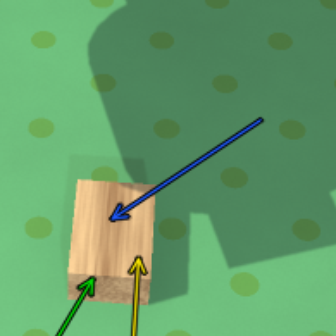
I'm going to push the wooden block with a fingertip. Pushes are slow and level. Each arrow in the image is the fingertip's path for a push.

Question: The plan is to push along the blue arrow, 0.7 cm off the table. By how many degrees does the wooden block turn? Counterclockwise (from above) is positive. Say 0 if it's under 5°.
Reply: 37

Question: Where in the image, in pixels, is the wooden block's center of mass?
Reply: (112, 241)

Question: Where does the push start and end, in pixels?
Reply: From (260, 120) to (112, 218)
